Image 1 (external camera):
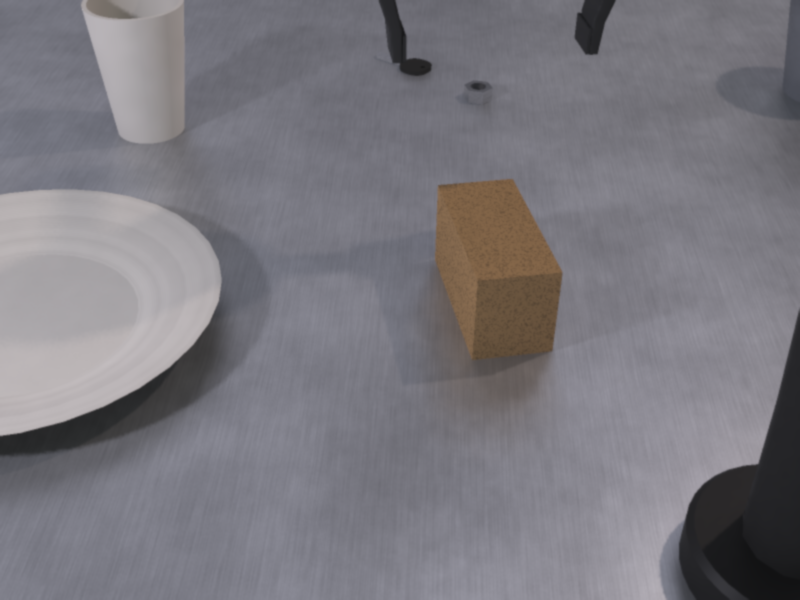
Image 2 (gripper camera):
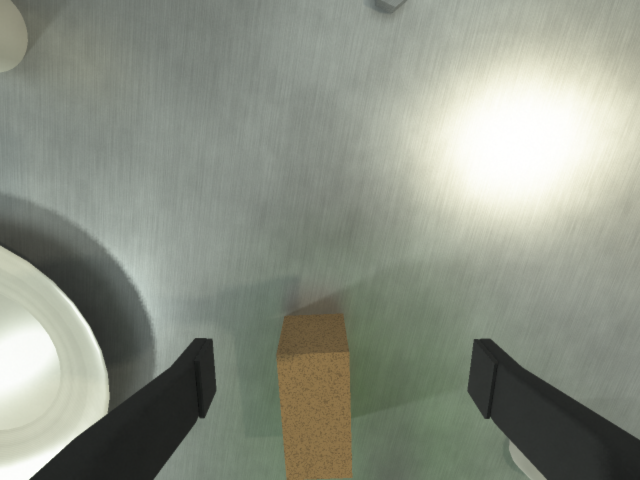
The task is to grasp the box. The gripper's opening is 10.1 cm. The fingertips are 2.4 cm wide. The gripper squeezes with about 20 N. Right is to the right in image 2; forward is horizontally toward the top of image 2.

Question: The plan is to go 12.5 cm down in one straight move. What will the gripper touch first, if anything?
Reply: The table
